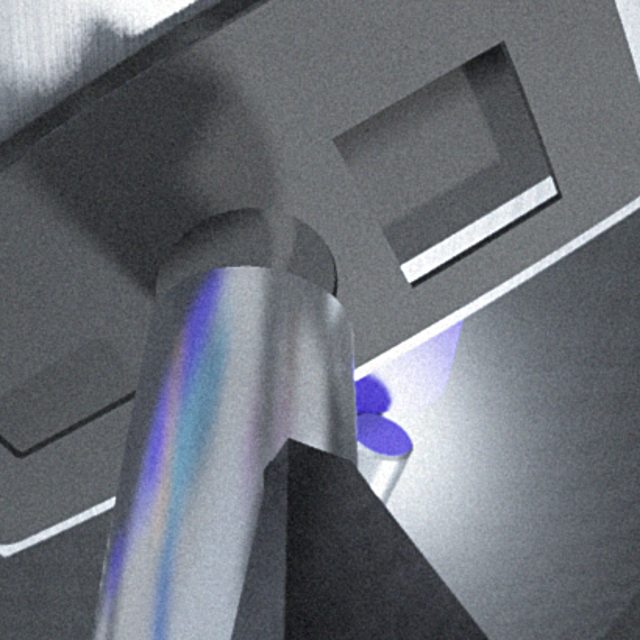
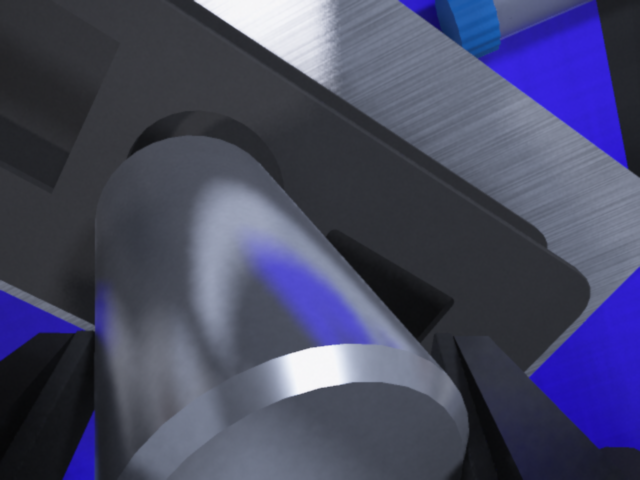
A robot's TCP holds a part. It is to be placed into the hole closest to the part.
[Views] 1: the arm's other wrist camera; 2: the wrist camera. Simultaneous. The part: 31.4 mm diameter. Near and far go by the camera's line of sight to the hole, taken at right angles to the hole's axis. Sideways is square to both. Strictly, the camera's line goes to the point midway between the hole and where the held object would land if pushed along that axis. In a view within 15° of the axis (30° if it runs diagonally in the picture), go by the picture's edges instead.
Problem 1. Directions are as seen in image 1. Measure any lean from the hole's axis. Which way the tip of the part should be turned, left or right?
It should be turned to the left.
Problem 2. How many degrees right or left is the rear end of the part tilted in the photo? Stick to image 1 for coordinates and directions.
14.7° left.
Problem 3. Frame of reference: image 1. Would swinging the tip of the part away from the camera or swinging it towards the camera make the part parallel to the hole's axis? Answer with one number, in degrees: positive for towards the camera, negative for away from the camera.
-14.7
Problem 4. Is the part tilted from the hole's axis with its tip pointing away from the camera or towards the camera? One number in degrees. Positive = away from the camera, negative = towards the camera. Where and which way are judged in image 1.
-14.7
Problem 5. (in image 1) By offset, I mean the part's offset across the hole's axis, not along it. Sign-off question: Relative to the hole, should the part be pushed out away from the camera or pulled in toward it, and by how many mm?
Out away from the camera, 0.8 mm
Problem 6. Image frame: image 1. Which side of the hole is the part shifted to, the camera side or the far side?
The camera side, 0.8 mm.
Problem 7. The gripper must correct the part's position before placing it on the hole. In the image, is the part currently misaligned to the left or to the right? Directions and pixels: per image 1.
To the left
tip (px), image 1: (251, 329)
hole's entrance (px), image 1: (248, 293)
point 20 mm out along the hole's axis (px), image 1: (266, 360)
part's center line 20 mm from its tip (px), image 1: (242, 439)
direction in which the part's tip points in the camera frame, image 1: [0.05, -0.69, 0.73]
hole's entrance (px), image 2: (204, 191)
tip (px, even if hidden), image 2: (191, 220)
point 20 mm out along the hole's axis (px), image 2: (180, 231)
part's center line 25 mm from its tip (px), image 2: (219, 291)
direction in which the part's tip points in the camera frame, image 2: [-0.36, -0.42, 0.83]
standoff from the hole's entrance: 12.1 mm
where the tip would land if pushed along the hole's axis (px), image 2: (204, 197)
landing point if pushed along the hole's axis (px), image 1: (241, 290)
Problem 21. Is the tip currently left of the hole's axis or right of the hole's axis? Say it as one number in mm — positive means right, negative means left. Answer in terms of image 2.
0.7
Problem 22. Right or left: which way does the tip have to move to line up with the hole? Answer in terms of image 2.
left
